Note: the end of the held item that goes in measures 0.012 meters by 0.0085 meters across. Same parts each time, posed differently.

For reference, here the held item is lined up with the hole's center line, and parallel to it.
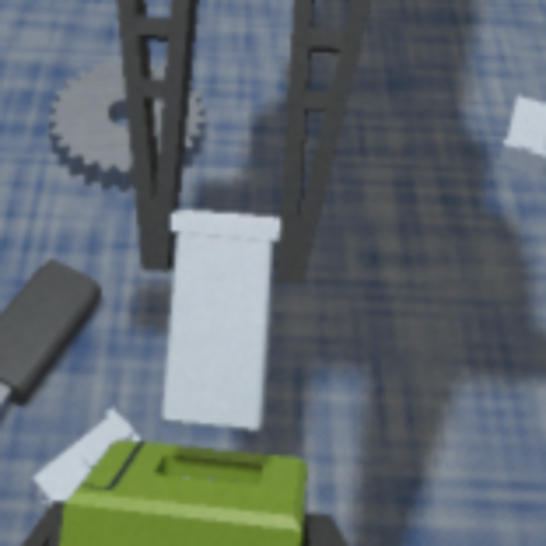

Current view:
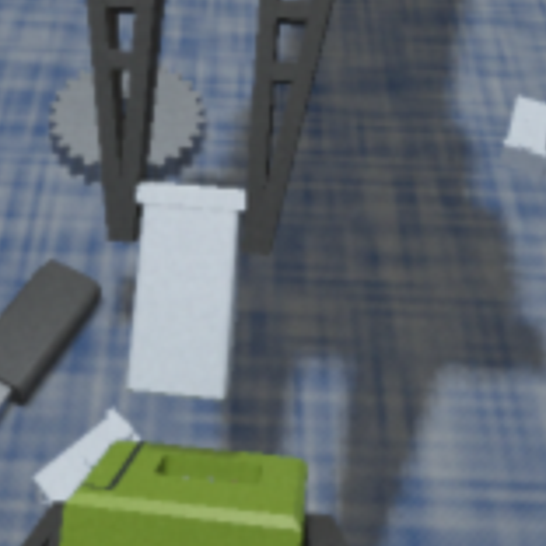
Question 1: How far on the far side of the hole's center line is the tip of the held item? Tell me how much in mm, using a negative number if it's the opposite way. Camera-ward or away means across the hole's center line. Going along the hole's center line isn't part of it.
-1.0
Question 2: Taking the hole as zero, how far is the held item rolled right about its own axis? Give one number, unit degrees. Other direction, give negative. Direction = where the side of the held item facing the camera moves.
0.0
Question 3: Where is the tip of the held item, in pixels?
(179, 388)
